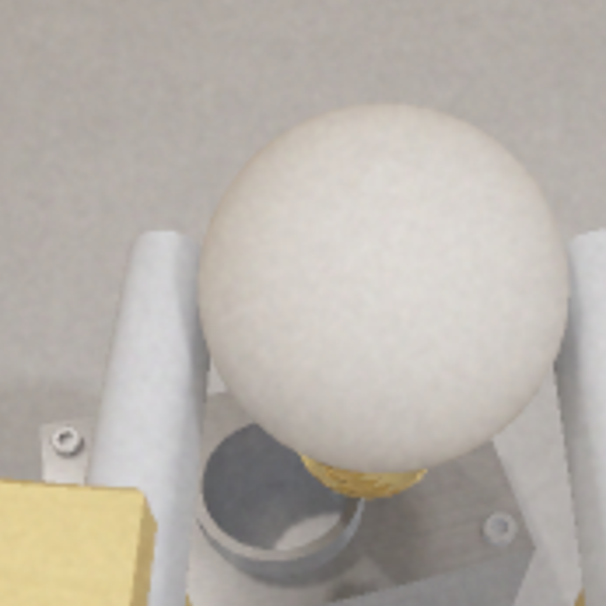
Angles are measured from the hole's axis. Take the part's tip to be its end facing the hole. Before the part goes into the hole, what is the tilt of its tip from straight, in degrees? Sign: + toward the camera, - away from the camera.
-11°
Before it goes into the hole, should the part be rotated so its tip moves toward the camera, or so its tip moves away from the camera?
It should be rotated so its tip moves toward the camera.
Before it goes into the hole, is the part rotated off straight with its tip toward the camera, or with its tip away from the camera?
It's rotated with its tip away from the camera.
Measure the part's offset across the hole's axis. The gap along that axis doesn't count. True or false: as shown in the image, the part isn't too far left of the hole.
True
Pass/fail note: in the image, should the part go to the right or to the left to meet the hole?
To the left
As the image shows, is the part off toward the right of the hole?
Yes
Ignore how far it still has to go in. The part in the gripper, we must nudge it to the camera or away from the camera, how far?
To the camera, 3.6 mm.
